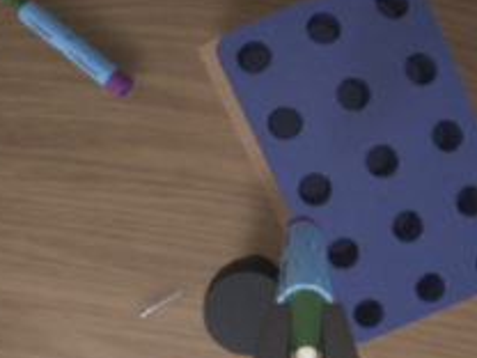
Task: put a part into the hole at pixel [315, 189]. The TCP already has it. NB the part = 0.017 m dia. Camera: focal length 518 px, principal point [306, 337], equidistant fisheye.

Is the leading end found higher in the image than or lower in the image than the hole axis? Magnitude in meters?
0.017 m lower
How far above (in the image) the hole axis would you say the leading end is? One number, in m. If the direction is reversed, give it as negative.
-0.017
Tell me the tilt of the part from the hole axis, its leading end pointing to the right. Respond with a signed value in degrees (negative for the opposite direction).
1
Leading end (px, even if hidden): [302, 232]
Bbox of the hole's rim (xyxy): [298, 172, 332, 205]
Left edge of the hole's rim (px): [298, 189]
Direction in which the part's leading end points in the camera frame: [-0.01, -0.39, 0.92]
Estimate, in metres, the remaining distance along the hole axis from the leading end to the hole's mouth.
Unclear from nearly end-on: roughly 0.010 to 0.039 m. A side view would help.
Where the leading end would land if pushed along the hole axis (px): [300, 220]
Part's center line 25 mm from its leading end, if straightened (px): [303, 244]
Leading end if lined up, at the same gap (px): [318, 197]
